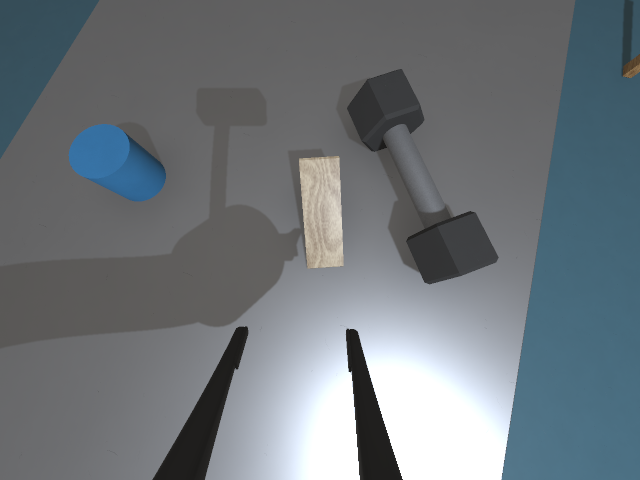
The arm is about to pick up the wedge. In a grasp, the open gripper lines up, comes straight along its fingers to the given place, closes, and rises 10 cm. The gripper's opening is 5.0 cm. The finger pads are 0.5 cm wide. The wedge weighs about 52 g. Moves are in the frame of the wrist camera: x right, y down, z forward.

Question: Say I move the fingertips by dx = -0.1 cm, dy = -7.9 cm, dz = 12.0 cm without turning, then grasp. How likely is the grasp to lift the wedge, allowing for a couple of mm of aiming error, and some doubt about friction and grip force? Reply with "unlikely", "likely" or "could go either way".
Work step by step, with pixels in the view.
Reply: Open fingertips: (280, 204) and (332, 205)
Their height above the table: 1.8 cm
Way in: a finger hits the wedge at (332, 214).
Answer: unlikely
